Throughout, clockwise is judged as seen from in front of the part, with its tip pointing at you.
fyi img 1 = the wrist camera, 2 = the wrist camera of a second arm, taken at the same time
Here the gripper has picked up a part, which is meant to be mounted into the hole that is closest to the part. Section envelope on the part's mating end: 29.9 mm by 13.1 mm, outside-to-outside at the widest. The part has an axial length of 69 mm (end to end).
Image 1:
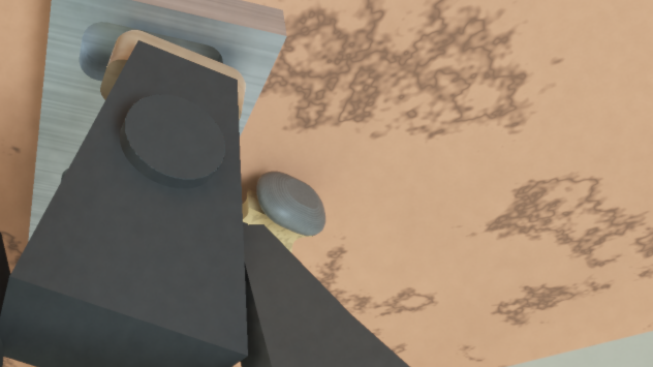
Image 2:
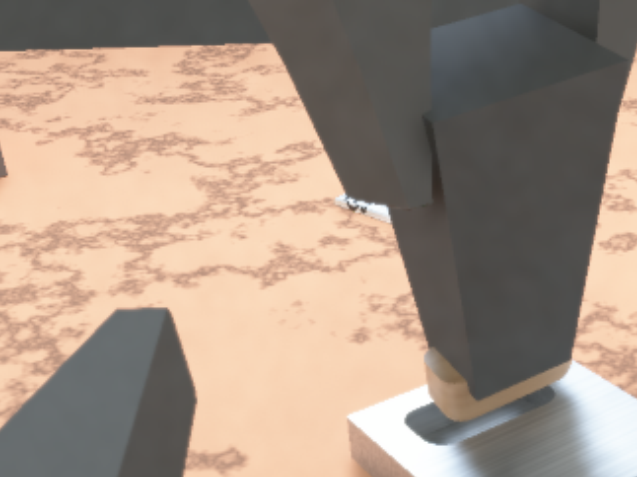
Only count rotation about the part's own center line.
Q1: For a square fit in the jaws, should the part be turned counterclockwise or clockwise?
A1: clockwise
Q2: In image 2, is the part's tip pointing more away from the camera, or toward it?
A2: away
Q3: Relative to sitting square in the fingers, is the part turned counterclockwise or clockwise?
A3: counterclockwise
